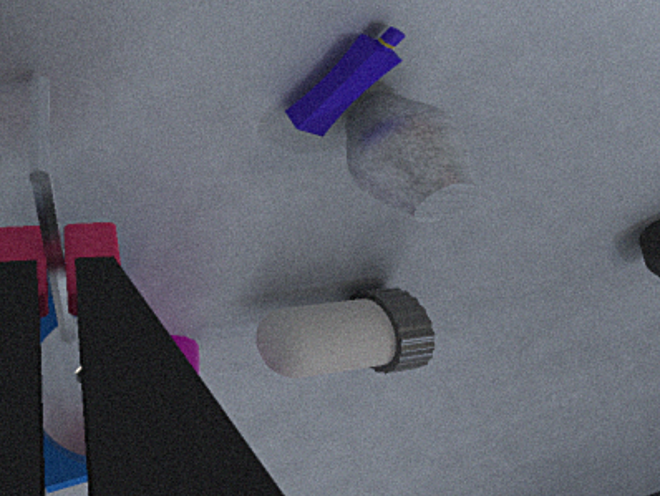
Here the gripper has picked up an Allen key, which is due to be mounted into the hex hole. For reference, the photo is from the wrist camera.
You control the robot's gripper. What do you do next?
Swing the Allen key's tail end 2 deg to the near side, pivoting on its tip. Roll it 12 deg counterclockwise, as seen from its tail end. Shift the Allen key 2 mm right. Then guide it straight in.
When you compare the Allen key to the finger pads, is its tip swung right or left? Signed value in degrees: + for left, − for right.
-4
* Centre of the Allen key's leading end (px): (68, 336)
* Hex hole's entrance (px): (84, 375)
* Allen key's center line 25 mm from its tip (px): (58, 276)
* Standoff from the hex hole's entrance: 23 mm
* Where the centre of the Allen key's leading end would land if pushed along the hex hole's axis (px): (74, 376)
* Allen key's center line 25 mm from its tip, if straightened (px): (60, 280)
